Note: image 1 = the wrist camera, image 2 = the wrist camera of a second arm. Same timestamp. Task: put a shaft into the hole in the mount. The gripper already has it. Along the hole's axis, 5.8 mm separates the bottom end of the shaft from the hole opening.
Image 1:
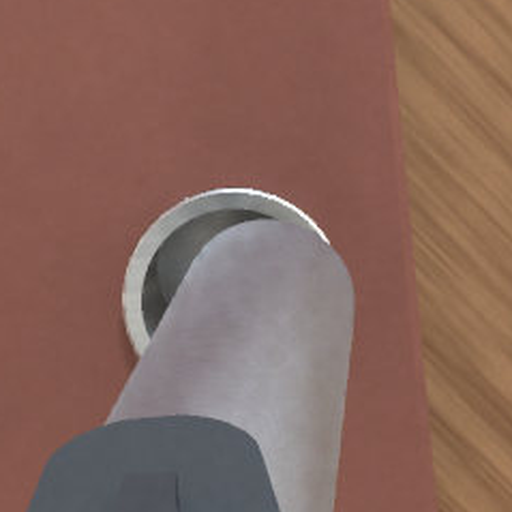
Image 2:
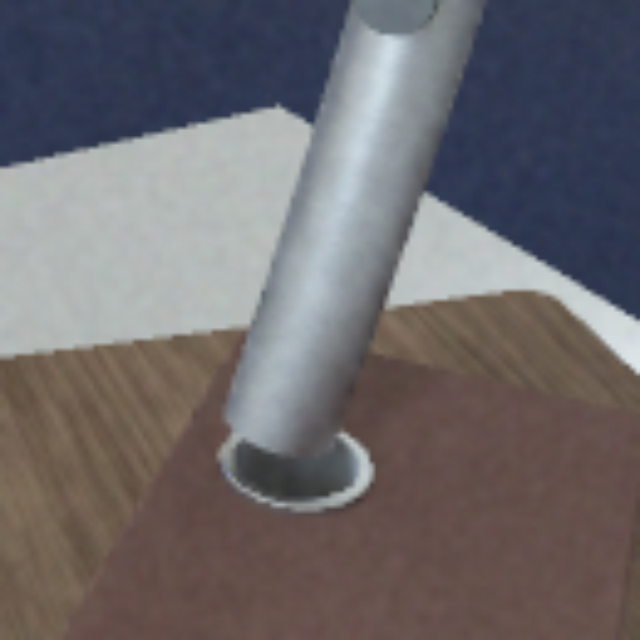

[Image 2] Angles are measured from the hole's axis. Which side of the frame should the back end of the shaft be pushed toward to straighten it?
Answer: Left

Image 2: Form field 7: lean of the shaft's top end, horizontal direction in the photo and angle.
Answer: Right, 10°

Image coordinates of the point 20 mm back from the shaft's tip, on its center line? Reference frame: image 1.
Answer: (249, 362)

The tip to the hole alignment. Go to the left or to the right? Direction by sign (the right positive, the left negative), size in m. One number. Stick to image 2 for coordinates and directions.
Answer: 0.0039

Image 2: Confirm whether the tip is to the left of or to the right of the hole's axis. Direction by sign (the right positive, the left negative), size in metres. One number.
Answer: -0.0039

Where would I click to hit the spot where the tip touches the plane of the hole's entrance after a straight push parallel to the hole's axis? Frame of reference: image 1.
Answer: (265, 298)

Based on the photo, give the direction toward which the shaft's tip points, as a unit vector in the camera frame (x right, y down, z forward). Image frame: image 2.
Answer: [-0.23, 0.90, 0.36]

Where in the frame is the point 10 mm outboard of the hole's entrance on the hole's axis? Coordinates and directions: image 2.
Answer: (304, 412)

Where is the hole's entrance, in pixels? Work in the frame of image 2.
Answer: (297, 460)

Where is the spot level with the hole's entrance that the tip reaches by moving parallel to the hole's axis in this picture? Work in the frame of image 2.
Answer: (275, 454)

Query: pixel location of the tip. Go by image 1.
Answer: (267, 304)

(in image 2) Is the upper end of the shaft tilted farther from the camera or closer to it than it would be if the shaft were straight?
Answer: farther

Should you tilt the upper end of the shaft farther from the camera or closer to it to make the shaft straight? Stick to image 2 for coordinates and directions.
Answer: closer

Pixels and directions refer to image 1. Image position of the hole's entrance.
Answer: (233, 301)

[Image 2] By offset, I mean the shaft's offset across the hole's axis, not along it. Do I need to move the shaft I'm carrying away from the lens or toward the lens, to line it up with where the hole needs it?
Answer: I need to move it toward the lens.

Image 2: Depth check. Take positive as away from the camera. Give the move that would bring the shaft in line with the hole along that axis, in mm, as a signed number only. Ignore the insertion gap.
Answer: -0.9

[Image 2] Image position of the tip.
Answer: (279, 426)
